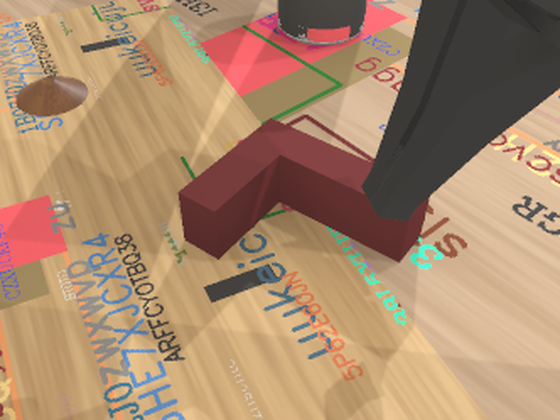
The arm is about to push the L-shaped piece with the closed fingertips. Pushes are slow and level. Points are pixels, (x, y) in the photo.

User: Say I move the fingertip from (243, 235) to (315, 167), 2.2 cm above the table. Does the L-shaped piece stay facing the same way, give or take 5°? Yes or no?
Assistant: Yes
